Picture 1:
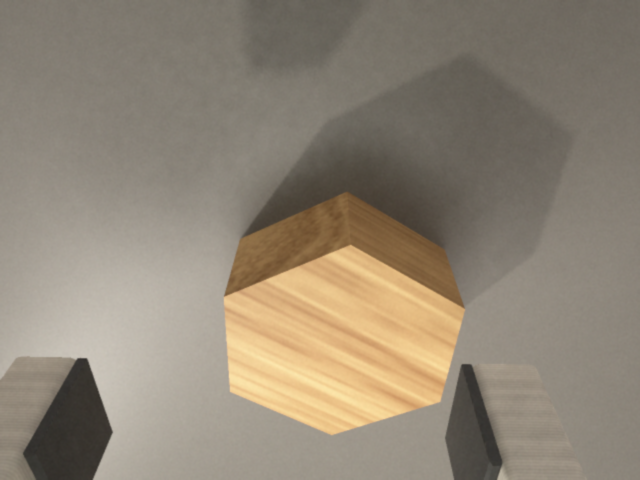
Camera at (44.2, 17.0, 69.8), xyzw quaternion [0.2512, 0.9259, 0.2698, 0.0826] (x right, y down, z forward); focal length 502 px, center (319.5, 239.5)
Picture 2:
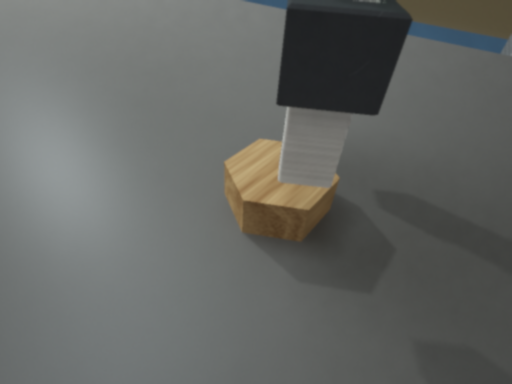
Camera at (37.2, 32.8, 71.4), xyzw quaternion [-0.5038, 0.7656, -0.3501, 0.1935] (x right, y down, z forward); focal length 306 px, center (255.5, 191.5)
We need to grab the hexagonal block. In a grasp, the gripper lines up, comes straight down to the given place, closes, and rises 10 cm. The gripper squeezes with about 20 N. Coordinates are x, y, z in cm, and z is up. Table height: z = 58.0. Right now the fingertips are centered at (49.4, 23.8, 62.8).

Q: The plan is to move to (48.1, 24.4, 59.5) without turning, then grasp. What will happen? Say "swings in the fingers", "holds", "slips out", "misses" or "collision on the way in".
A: holds

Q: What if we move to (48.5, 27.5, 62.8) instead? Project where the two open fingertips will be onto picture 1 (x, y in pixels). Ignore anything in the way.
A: (241, 473) and (551, 479)
